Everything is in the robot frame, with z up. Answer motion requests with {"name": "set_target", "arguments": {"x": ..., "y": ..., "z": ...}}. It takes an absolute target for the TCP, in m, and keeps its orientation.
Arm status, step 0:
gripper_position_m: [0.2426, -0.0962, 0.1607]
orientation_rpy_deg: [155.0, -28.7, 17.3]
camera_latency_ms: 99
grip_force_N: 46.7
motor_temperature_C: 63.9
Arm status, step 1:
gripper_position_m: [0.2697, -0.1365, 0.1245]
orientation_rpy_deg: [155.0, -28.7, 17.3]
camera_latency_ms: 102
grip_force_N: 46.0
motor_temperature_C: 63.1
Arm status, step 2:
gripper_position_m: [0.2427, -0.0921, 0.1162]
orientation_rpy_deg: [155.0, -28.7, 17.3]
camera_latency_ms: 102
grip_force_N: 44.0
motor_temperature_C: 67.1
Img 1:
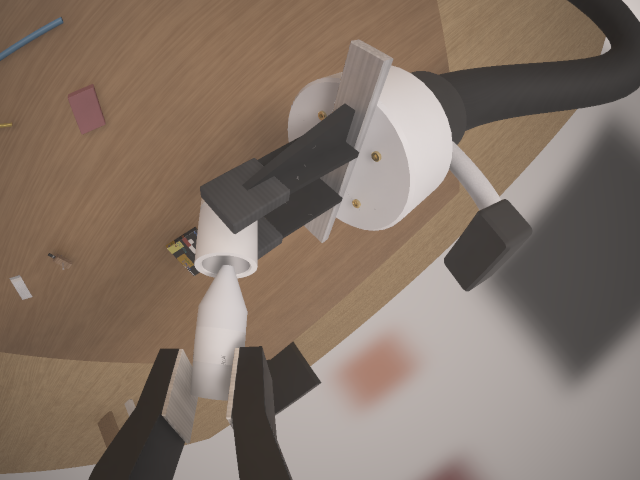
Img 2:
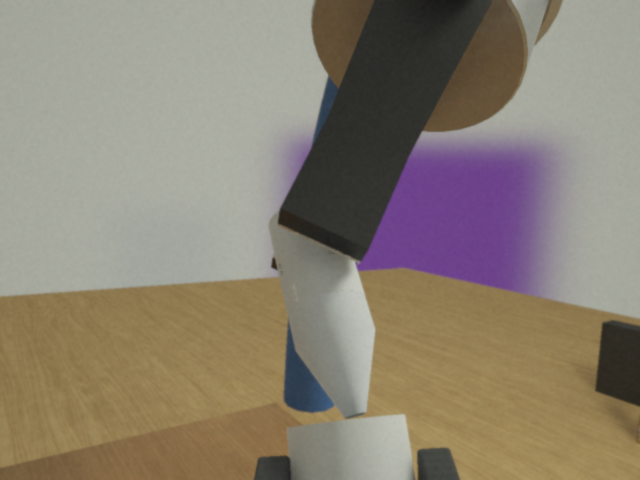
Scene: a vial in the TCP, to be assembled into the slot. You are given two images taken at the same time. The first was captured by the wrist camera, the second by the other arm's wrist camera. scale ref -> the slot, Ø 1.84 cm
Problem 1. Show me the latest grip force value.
44.0 N
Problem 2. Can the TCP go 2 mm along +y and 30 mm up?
{"name": "set_target", "arguments": {"x": 0.2427, "y": -0.0901, "z": 0.1462}}
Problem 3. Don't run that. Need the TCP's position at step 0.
[0.2426, -0.0962, 0.1607]
